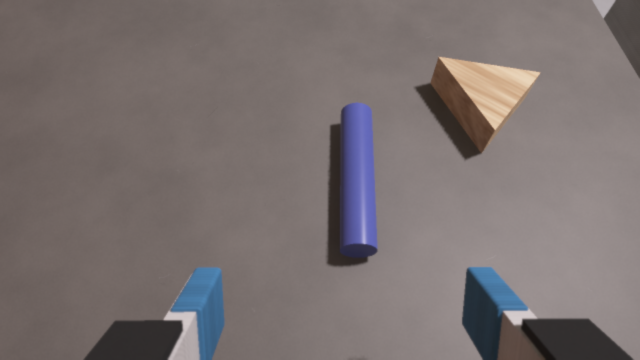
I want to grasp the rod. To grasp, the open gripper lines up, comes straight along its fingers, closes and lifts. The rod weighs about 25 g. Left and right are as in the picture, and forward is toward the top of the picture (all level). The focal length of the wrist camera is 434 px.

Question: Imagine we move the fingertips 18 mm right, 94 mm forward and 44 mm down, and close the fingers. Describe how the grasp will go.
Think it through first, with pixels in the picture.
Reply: Open fingertips: (289, 152) and (444, 152)
Their height above the table: 20 mm
Way in: clear.
The fingers overlap it by 9 mm from their tips.
Width at the pads: 17 mm
Once gripped, the pads press on it about 25° from head-on.
Weight: about 25 g
Center of mass: (357, 175)
The pads can hold that.
Answer: It's held firmly, and lifts cleanly.

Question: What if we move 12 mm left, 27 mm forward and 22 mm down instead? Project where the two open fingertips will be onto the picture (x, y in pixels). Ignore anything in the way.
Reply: (211, 249) and (411, 249)

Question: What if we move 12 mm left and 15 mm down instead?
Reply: (200, 308) and (423, 307)

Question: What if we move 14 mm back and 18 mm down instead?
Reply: (227, 347) and (456, 345)

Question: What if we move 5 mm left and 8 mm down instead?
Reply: (215, 303) and (445, 302)

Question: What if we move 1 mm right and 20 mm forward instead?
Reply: (232, 245) and (457, 244)

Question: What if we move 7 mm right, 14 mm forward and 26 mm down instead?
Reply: (255, 281) and (457, 281)

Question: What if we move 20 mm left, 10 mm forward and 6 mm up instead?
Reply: (167, 265) and (409, 264)
